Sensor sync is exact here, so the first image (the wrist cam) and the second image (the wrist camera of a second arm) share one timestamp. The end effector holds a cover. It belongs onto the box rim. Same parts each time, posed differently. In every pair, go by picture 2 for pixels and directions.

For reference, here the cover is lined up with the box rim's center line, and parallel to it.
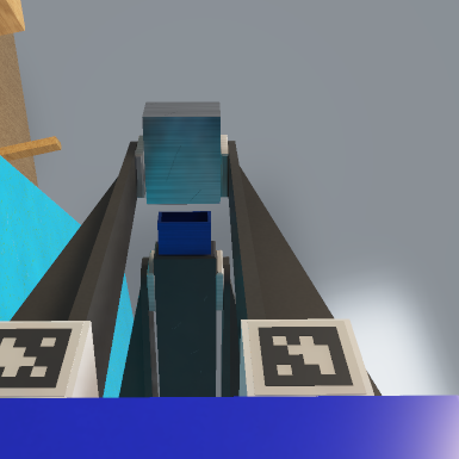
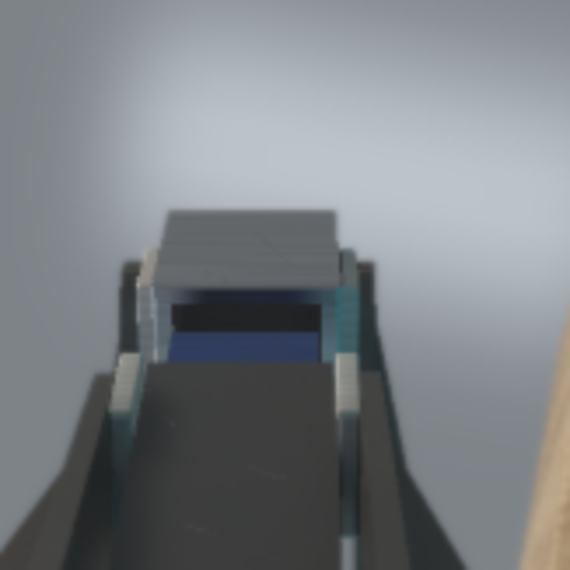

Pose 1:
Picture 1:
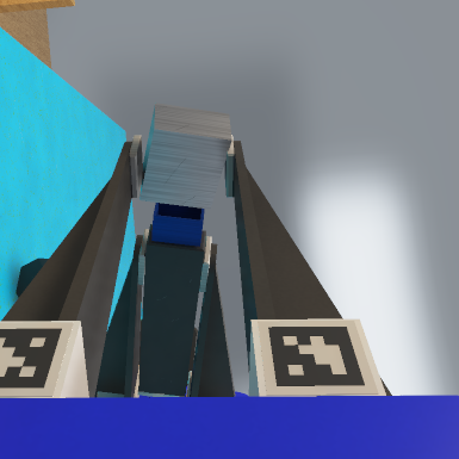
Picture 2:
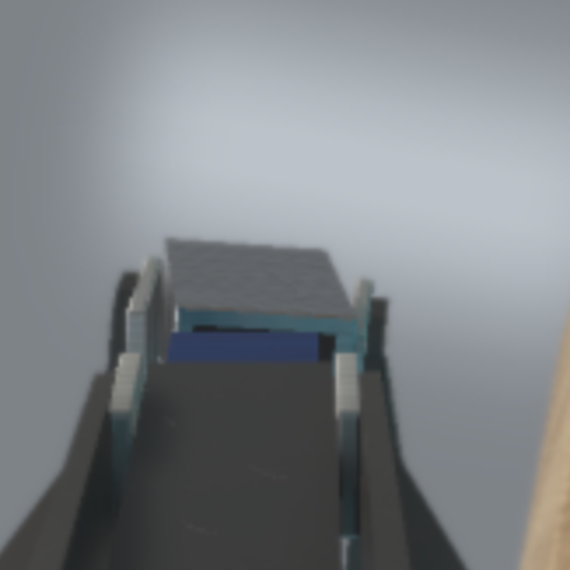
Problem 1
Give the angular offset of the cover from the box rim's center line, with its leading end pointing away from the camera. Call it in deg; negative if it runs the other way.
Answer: -3
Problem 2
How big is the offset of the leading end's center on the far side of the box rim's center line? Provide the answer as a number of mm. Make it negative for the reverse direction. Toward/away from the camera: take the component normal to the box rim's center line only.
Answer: 5.1
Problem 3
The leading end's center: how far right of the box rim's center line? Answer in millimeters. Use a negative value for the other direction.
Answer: 2.0
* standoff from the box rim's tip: 12.5 mm

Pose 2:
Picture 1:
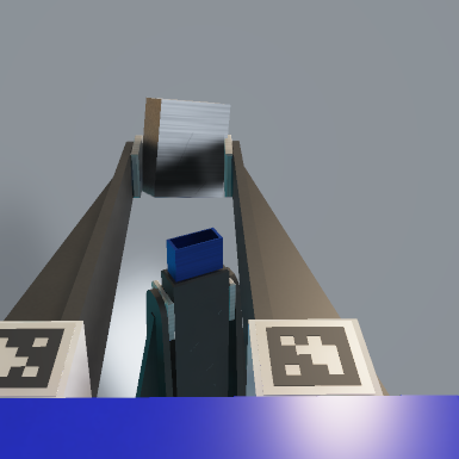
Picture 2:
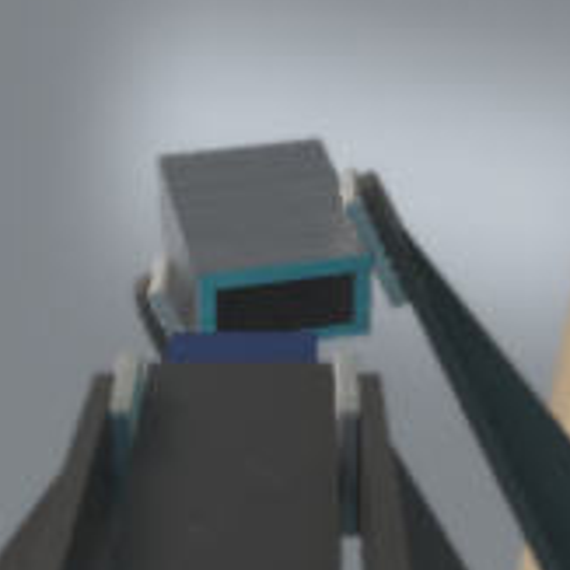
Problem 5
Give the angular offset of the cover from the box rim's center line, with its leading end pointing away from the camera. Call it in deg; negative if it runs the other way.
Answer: 14
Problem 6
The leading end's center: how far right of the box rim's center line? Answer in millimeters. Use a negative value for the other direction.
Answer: 4.4
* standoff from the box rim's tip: 16.6 mm

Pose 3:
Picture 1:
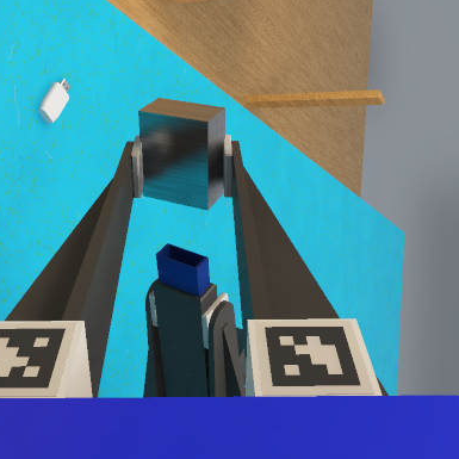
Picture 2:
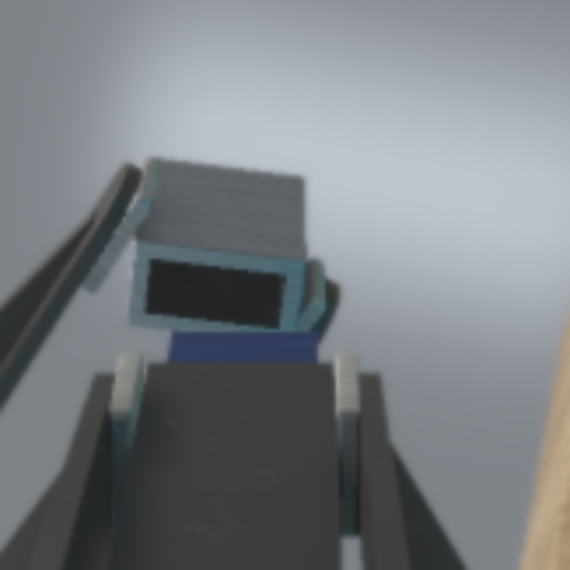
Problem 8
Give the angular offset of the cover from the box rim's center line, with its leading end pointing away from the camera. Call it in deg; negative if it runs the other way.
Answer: 5
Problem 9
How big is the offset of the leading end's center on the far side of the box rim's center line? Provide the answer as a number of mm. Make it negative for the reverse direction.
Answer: 2.4
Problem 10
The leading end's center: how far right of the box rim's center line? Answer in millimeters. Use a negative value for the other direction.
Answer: -4.2
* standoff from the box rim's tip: 25.9 mm

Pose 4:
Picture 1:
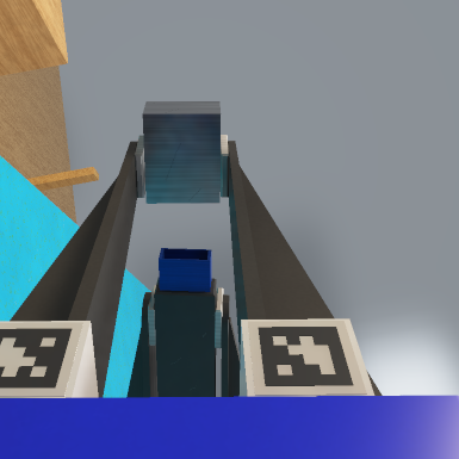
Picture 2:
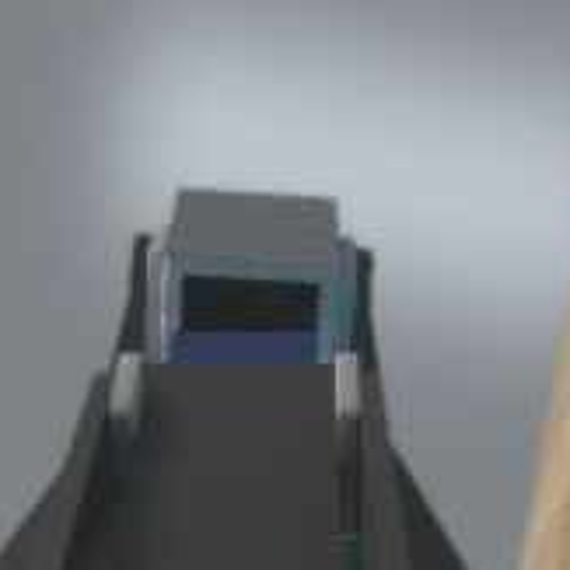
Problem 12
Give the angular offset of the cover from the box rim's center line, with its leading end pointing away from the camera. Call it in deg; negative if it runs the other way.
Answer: 0
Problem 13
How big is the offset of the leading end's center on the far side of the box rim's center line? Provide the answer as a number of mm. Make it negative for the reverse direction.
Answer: 2.1
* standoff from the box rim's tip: 21.6 mm

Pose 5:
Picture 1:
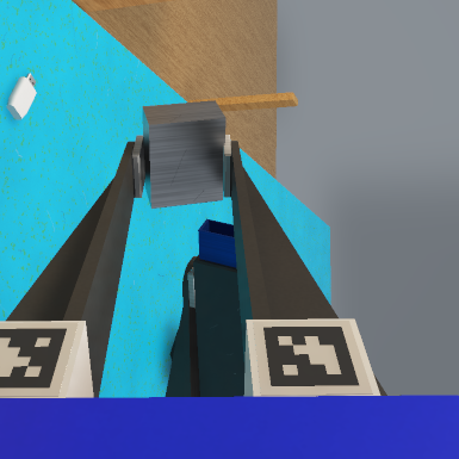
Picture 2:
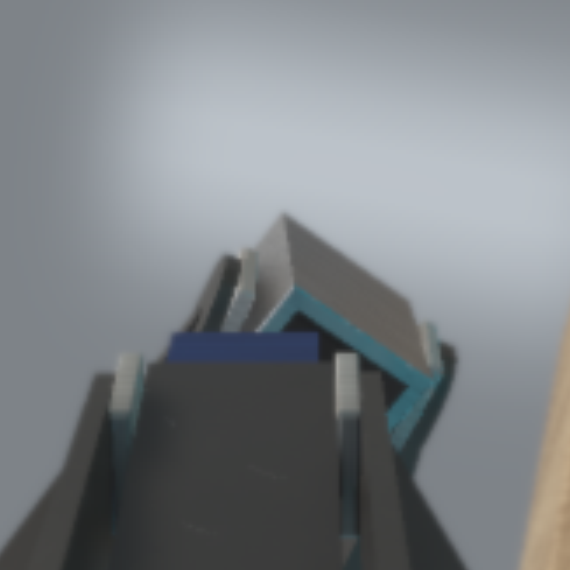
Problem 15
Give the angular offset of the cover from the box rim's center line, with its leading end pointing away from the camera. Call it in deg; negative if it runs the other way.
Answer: 0
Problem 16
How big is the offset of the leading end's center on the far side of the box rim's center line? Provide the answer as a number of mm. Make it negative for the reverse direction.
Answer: 7.9
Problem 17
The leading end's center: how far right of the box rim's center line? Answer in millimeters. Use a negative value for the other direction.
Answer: 10.4
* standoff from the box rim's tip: 15.5 mm
